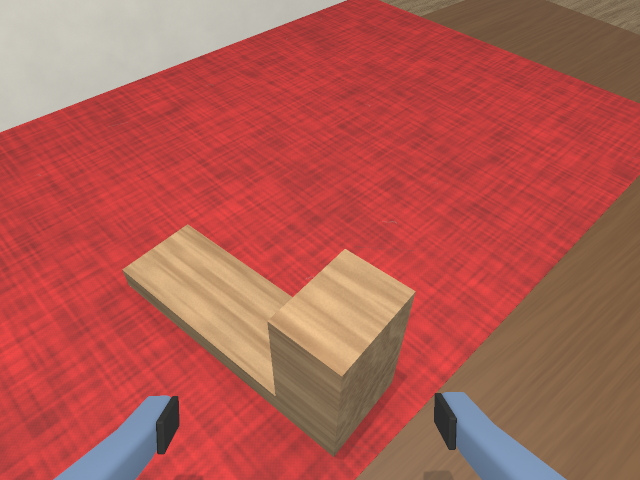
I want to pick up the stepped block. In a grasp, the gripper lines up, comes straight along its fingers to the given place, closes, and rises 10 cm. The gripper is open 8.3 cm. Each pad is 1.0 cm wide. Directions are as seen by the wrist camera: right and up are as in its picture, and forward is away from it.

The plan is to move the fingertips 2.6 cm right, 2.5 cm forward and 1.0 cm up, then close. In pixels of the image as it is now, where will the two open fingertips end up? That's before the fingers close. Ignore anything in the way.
[268, 360] and [488, 357]

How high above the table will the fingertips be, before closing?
5.5 cm

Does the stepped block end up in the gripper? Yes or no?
No
